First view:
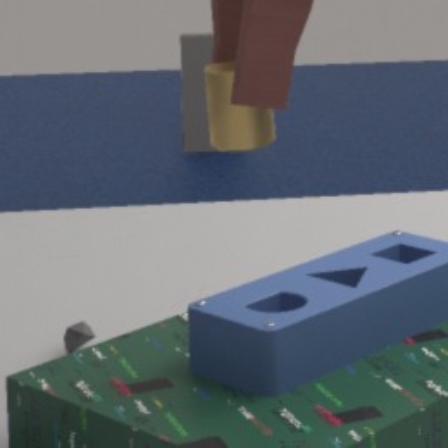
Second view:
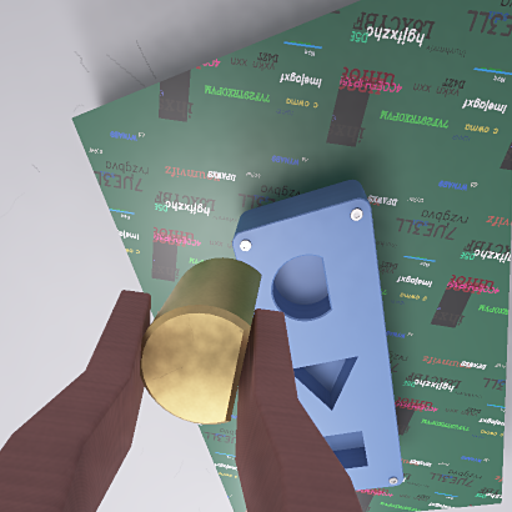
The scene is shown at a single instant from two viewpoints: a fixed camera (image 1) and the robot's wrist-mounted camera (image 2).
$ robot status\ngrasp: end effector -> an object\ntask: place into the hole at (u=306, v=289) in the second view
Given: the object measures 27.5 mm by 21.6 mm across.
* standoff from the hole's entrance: 83 mm
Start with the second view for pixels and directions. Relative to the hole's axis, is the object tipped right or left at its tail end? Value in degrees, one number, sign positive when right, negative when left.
-1
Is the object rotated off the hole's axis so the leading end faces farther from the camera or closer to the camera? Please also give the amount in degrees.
4 degrees farther
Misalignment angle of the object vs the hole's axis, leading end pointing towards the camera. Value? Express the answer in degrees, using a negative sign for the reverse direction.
-4
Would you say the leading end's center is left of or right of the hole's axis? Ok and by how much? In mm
26 mm left
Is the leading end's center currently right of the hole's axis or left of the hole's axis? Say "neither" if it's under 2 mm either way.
left
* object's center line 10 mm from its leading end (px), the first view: [241, 120]
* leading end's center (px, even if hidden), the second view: [223, 309]
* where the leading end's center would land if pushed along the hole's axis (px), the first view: [247, 330]
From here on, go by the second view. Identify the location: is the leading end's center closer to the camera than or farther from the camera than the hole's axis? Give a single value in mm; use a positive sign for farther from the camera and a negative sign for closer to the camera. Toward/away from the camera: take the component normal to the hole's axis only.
-28
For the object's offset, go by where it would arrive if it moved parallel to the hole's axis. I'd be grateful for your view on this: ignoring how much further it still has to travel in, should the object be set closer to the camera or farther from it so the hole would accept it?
farther
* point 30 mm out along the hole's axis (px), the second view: [307, 321]
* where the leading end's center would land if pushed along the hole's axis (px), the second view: [248, 217]
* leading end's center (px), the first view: [243, 143]
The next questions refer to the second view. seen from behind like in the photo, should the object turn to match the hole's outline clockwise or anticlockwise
anticlockwise
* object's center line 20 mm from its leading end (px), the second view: [212, 341]
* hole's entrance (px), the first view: [275, 301]
